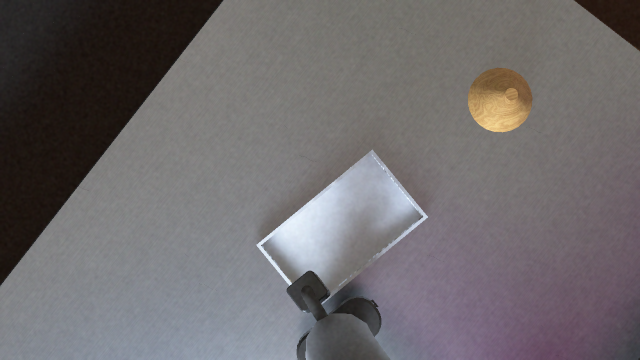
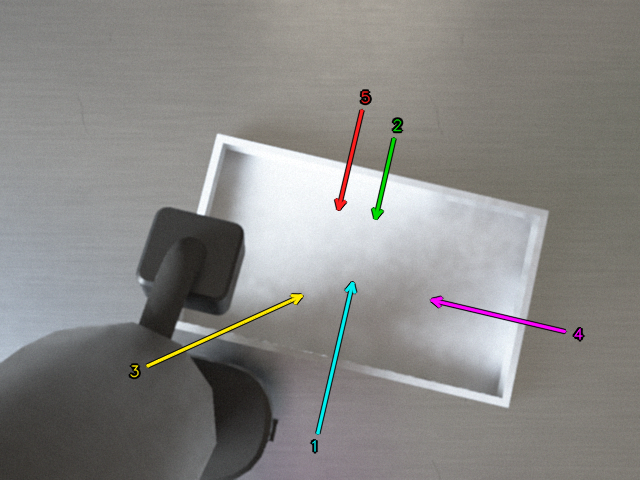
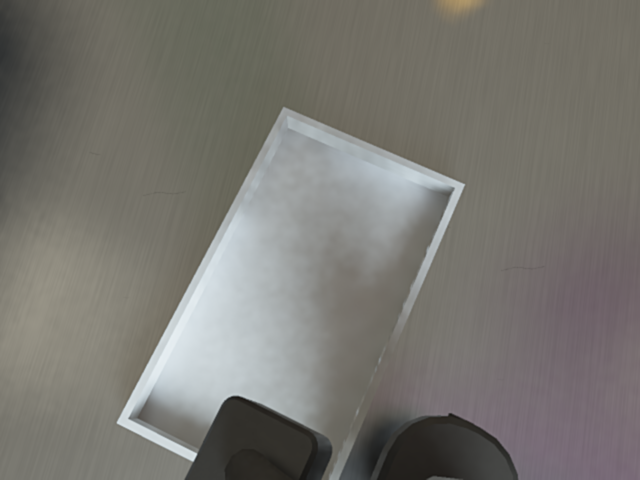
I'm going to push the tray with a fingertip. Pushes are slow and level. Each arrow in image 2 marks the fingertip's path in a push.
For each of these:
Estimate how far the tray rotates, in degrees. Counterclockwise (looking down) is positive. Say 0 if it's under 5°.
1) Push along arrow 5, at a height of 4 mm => 8
